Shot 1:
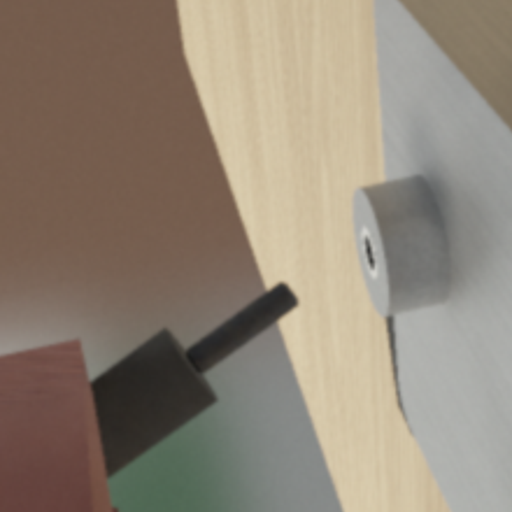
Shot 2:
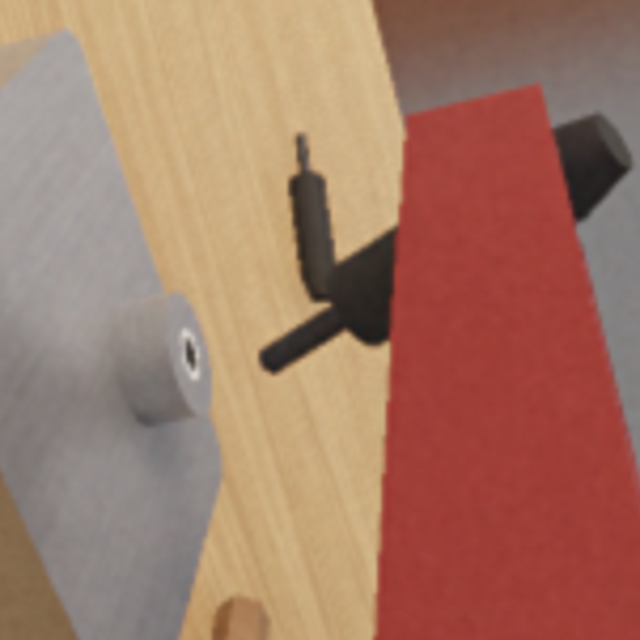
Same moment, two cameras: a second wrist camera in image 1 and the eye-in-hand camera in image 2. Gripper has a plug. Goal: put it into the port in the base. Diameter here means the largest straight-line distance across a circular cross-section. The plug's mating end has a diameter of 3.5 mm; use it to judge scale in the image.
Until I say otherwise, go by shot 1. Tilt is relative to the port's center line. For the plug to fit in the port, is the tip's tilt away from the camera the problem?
No

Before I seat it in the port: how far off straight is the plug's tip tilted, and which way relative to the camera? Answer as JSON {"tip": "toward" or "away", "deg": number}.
{"tip": "toward", "deg": 6}

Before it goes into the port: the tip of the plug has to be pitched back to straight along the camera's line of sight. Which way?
Away from the lens

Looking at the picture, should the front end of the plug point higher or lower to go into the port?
lower

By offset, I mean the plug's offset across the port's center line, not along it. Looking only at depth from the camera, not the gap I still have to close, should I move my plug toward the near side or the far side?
Toward the far side.

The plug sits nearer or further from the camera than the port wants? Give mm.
Nearer, 5.0 mm.

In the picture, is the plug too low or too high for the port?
It's too low in the picture.

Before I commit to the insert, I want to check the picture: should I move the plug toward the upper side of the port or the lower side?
Move it toward the upper side in the picture.
